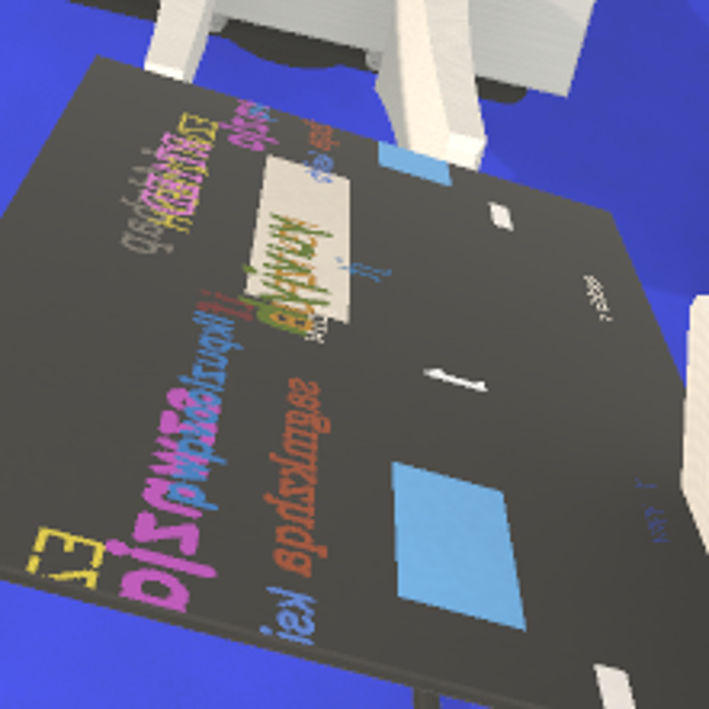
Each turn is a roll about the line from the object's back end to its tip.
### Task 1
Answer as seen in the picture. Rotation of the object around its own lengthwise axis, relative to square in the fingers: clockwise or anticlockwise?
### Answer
clockwise
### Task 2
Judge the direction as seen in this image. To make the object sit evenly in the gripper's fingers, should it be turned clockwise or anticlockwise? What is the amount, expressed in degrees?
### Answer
anticlockwise, 18.6 deg
